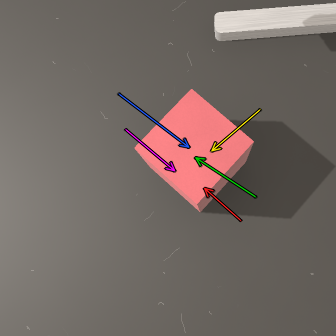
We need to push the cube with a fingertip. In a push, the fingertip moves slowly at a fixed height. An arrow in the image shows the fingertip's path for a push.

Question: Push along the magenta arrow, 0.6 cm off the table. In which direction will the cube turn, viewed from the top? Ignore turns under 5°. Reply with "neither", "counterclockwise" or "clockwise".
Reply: counterclockwise
